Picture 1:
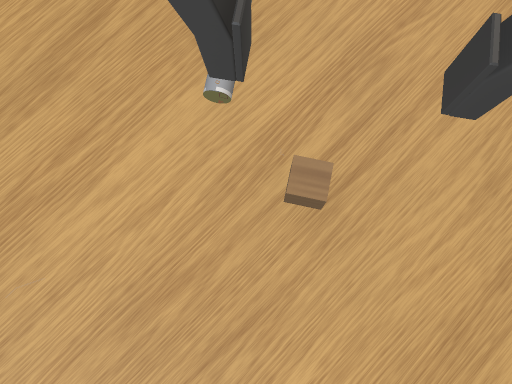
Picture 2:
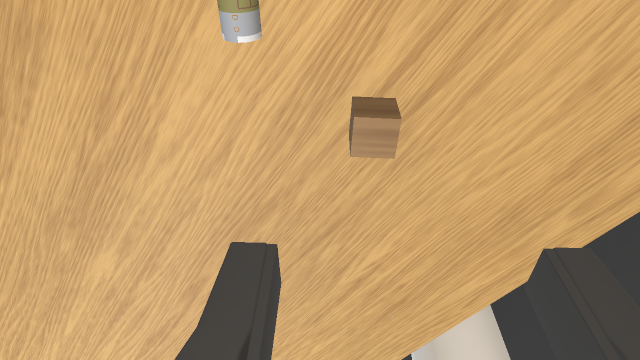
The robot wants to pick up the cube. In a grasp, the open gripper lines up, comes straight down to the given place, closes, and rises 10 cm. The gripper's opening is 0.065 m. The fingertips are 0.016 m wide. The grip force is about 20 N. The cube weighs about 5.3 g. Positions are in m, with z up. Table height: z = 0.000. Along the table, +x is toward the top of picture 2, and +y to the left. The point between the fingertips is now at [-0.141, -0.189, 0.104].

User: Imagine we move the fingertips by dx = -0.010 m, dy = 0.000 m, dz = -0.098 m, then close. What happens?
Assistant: It's held firmly, and lifts cleanly.
